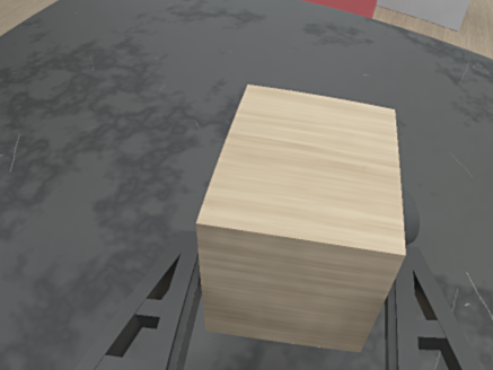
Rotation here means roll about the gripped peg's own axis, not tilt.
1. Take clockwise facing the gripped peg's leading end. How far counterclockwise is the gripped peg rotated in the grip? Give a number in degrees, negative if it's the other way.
7
